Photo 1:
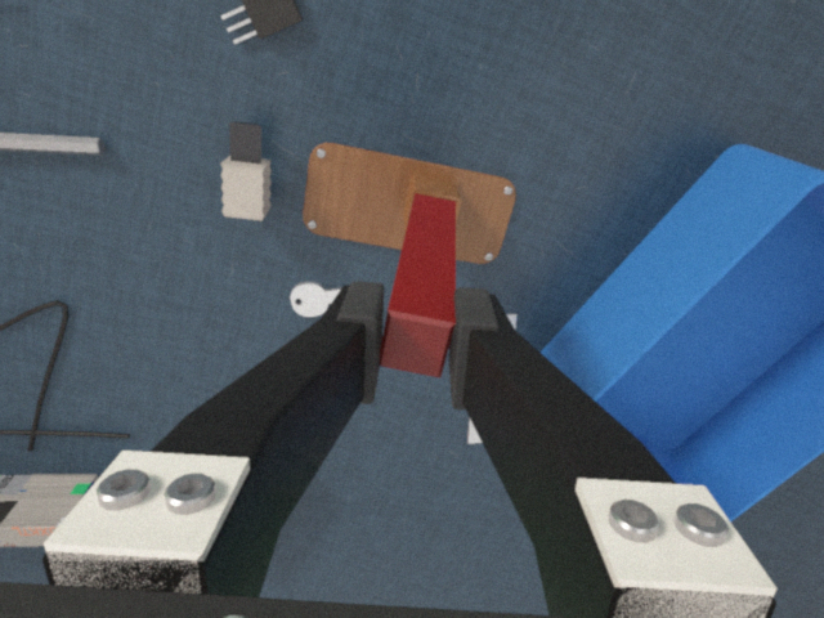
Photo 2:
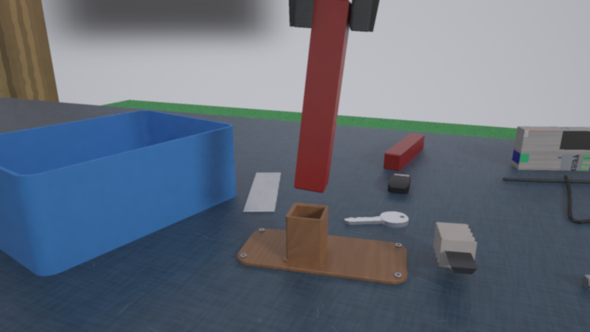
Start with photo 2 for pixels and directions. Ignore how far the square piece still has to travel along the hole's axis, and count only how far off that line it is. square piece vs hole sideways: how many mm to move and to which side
2.1 mm, left

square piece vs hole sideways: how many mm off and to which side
2.1 mm, right

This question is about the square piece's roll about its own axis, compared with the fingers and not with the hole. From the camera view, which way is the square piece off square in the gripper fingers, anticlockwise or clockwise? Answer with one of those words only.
clockwise

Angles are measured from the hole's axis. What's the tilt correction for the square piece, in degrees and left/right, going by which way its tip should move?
6.1° right

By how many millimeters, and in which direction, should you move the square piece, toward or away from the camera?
6.9 mm away from the camera

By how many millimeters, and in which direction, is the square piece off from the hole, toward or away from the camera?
6.9 mm toward the camera

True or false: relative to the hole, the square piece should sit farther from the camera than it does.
True
